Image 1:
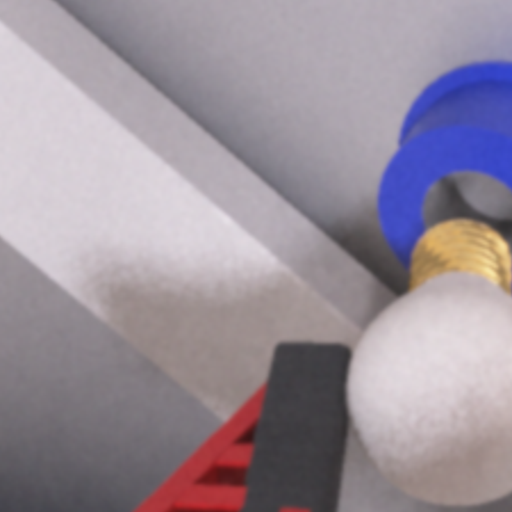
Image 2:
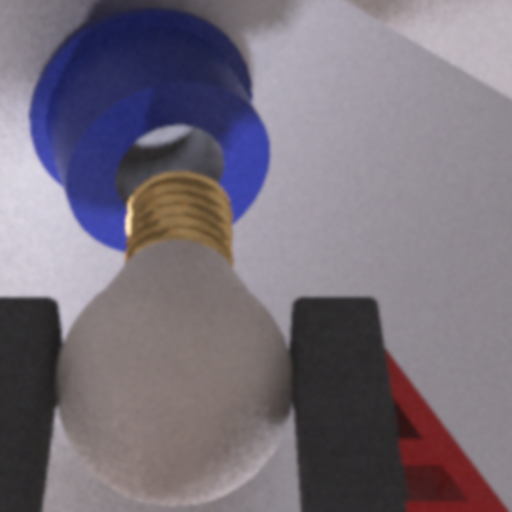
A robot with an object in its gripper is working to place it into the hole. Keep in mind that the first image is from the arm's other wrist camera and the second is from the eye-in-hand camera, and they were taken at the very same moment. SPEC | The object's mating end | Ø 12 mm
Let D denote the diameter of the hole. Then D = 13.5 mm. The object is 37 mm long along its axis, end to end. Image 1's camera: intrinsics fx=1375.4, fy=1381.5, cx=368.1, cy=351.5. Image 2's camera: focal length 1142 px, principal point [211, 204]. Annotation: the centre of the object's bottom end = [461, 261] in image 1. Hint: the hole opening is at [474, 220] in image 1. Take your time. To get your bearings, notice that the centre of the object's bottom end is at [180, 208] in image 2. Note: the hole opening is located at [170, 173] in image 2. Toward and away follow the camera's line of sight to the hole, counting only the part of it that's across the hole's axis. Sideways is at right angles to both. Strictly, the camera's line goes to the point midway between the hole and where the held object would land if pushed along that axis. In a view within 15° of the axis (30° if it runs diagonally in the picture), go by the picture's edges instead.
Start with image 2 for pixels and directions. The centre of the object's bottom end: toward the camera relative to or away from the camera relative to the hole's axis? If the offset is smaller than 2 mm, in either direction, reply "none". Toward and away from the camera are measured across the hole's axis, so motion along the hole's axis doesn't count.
none

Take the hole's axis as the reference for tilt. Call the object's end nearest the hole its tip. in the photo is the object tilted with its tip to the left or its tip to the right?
right

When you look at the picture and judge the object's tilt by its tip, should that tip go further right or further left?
The tip should go further left.
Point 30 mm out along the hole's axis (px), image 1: [390, 360]
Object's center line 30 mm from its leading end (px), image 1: [456, 418]
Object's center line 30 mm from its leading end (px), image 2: [174, 417]
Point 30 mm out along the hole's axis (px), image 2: [248, 346]
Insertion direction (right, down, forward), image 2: [-0.29, -0.59, 0.75]
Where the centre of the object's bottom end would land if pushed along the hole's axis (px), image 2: [162, 168]
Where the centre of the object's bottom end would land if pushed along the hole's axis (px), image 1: [481, 227]

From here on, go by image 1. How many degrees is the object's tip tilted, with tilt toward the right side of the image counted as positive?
-14°
